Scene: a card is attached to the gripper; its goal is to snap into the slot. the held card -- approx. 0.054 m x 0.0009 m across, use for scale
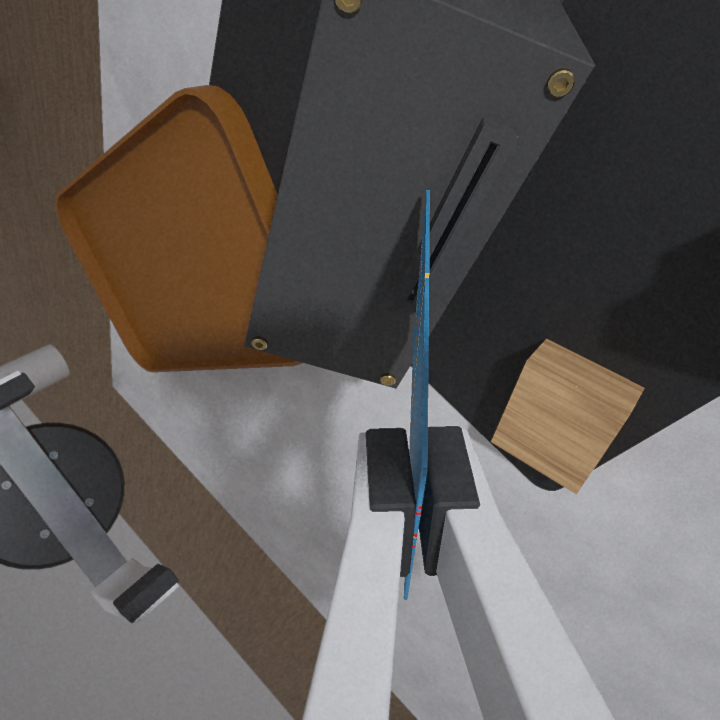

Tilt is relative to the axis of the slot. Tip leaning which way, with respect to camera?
Away from the camera.
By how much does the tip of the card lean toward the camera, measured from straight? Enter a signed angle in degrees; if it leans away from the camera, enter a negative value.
-2°
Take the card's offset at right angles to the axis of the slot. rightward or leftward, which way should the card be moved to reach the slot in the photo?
rightward
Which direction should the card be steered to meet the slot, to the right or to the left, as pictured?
It should be steered to the right.
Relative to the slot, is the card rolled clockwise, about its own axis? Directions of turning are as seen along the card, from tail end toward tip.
No
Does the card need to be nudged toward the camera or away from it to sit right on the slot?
Toward it
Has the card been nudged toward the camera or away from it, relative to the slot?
Away from it
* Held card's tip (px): [420, 272]
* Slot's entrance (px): [446, 234]
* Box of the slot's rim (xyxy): [408, 145, 496, 301]
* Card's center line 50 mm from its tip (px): [417, 400]
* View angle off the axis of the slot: 34°
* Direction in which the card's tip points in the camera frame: [0.10, -0.72, 0.69]
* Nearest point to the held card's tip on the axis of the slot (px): [446, 236]
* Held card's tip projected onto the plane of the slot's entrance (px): [420, 270]
